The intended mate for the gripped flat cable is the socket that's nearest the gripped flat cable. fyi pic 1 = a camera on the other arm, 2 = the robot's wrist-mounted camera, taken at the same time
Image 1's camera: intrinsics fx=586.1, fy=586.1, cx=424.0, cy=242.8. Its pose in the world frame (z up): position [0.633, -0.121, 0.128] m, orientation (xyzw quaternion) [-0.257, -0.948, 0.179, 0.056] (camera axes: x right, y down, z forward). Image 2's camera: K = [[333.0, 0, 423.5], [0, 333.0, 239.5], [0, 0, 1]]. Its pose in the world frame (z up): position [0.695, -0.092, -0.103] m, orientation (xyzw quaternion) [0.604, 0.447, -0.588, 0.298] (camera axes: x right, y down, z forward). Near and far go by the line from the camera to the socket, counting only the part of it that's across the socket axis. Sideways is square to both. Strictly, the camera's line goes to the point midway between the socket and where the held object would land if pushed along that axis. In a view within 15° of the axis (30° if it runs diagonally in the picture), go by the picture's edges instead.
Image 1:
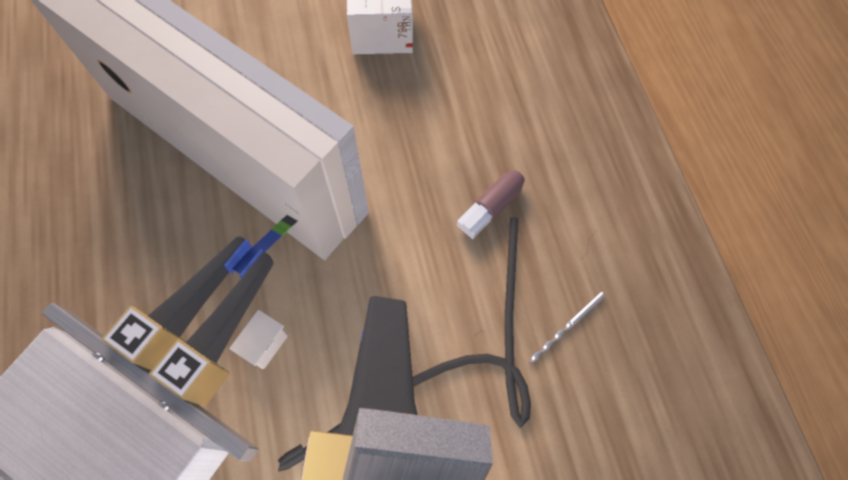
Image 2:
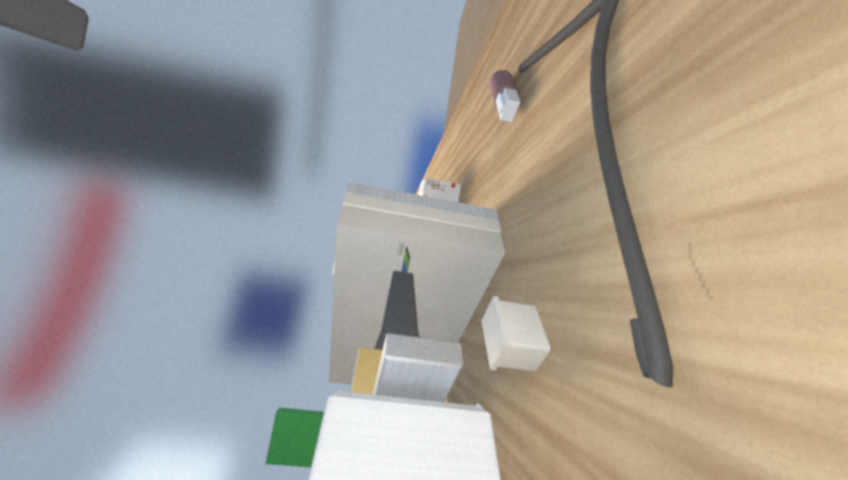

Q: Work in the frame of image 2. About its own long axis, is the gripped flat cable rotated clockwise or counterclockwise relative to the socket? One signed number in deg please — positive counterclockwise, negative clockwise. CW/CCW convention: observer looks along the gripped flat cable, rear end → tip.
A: 23
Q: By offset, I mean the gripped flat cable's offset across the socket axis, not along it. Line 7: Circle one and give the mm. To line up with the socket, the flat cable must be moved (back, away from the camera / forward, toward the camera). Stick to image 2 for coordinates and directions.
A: Back, away from the camera, 1.4 mm
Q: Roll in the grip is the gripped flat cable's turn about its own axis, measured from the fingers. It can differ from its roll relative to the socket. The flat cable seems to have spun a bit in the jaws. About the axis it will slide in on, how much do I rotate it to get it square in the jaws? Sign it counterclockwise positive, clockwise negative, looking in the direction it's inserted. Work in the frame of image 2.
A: -23°
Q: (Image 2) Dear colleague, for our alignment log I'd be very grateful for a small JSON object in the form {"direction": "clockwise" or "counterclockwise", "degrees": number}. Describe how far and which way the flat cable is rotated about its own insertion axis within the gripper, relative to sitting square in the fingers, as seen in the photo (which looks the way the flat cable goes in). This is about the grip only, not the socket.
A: {"direction": "counterclockwise", "degrees": 23}
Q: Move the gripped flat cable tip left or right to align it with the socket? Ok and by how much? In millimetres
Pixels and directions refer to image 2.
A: left, 4.1 mm
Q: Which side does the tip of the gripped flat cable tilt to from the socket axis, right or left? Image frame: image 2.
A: right
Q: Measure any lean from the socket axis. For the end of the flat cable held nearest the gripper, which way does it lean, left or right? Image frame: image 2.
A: left
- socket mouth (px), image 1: [291, 208]
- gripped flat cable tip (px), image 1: [292, 217]
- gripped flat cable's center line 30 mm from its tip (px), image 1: [243, 263]
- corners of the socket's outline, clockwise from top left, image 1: [283, 201], [298, 213], [299, 214], [284, 203]
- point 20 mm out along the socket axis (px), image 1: [260, 240]
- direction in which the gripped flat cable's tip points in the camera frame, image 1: [0.63, -0.69, 0.37]
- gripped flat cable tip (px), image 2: [408, 251]
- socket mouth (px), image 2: [400, 249]
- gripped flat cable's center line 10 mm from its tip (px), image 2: [405, 266]
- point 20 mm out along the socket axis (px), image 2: [397, 279]
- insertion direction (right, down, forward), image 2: [0.01, -0.67, 0.75]
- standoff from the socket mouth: 2.3 mm
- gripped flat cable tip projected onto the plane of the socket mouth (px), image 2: [408, 248]
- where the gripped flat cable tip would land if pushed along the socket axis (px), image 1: [295, 214]
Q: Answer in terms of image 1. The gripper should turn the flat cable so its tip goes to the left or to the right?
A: So the tip goes to the left.
